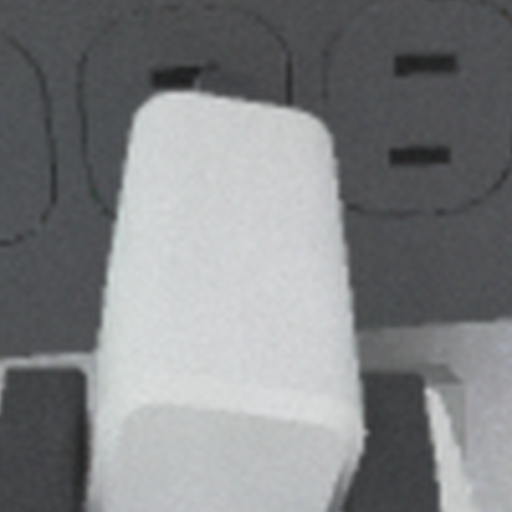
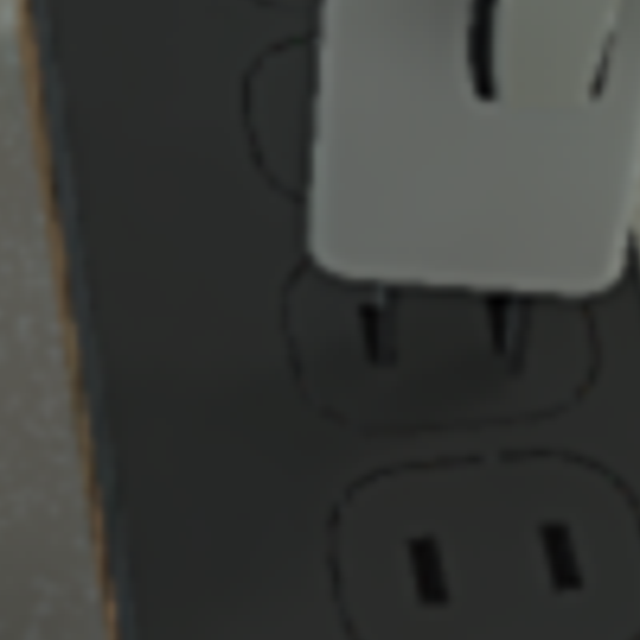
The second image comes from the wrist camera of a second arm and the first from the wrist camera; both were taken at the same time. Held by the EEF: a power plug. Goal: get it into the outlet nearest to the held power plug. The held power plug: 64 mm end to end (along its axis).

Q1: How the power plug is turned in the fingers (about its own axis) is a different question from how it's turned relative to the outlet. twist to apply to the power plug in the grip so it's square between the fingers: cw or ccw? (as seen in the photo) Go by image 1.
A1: ccw
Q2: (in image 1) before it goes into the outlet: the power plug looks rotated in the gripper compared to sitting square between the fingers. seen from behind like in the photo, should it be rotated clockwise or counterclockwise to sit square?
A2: counterclockwise
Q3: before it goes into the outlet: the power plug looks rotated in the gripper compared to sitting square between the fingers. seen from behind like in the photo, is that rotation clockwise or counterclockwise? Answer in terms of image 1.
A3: clockwise
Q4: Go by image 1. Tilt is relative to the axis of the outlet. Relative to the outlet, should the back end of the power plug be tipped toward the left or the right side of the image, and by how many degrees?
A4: Toward the right side, 6 degrees
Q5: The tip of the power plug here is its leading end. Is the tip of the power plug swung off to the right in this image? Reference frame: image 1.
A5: Yes.
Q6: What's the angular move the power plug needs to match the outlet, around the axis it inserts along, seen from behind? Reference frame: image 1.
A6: 12 degrees counterclockwise
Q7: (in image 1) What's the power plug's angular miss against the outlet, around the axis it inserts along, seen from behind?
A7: 12 degrees clockwise
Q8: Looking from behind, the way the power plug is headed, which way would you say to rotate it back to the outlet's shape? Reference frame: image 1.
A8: Counterclockwise.
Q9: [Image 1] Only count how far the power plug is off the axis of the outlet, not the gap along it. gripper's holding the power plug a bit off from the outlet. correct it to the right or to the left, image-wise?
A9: to the left
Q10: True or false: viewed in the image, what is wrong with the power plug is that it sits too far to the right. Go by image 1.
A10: True
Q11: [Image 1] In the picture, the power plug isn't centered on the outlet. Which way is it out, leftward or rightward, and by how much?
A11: Rightward, 3.4 mm
